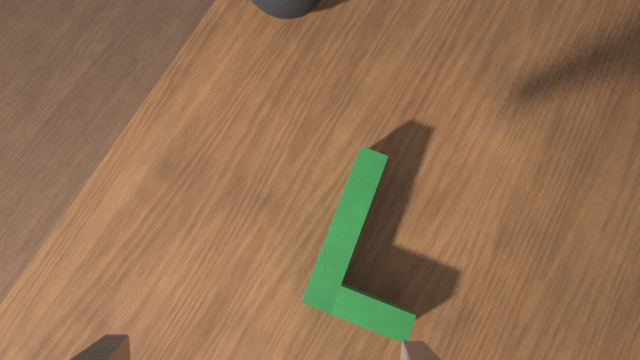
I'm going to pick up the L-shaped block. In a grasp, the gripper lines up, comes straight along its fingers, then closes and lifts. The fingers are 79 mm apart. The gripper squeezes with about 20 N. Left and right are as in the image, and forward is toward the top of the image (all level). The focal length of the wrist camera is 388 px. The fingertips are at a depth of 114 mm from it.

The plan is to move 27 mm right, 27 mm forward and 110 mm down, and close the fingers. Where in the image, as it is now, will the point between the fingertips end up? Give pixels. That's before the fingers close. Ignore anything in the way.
(331, 254)

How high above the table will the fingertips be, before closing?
31 mm

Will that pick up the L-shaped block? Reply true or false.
false

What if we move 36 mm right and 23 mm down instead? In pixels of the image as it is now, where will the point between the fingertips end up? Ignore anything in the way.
(374, 337)

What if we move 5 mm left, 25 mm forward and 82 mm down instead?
(274, 258)

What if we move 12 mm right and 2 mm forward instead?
(308, 349)

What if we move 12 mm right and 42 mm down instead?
(307, 326)
